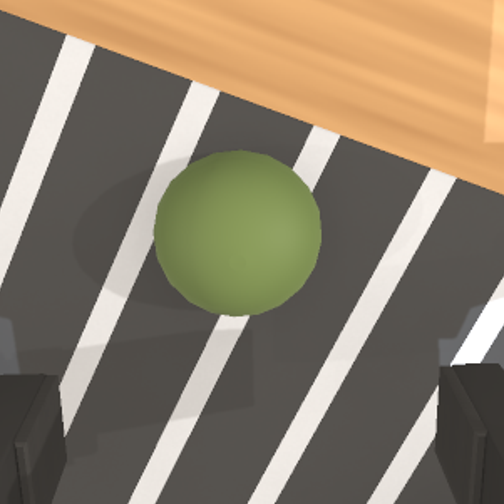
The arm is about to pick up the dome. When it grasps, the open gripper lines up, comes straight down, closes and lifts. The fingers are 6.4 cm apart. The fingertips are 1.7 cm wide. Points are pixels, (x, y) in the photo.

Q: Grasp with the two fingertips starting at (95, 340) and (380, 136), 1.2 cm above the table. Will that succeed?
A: No
